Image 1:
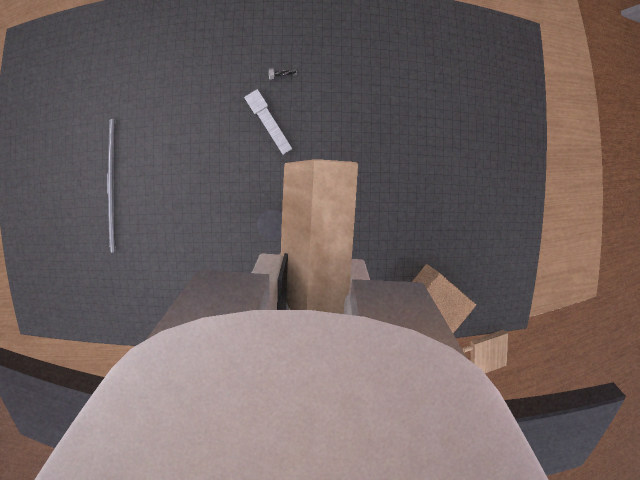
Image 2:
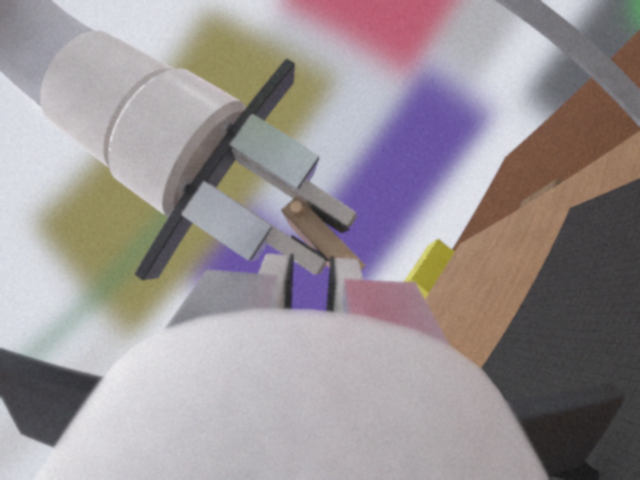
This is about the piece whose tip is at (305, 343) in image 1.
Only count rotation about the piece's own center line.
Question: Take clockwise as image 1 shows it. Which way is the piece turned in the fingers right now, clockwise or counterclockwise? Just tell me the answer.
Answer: counterclockwise

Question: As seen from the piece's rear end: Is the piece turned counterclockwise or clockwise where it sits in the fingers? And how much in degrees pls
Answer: counterclockwise, 14°

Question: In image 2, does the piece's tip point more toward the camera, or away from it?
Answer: toward

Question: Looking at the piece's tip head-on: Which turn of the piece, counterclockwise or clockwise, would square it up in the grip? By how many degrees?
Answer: counterclockwise, 14°

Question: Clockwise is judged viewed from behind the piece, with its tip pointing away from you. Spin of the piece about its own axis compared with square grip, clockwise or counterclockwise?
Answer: counterclockwise
